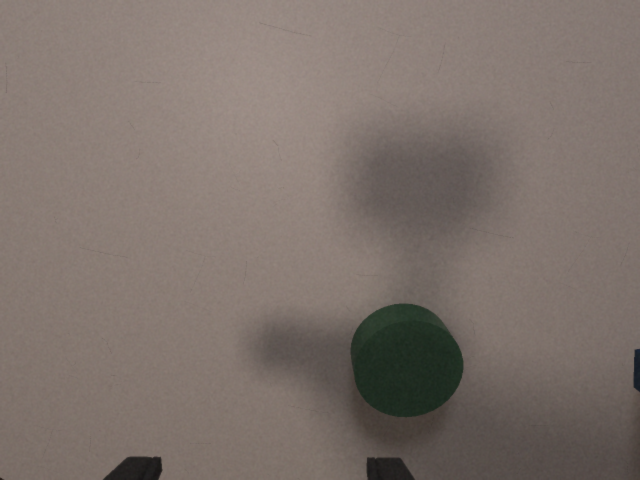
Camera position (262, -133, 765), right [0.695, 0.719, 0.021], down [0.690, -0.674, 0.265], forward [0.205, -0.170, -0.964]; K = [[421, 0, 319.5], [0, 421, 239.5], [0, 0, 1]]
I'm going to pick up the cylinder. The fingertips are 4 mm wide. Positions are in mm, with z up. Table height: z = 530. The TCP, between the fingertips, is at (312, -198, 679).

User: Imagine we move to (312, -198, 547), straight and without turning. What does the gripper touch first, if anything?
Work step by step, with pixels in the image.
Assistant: Path of the gripper's tip: (265, 462) to (290, 275)
Height above the table: 149 mm to 17 mm
Nothing is in the way.
Answer: Nothing

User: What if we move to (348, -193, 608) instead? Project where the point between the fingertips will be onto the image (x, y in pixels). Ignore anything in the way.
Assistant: (350, 375)

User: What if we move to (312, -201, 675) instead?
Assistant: (258, 454)

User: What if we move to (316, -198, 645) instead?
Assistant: (285, 388)
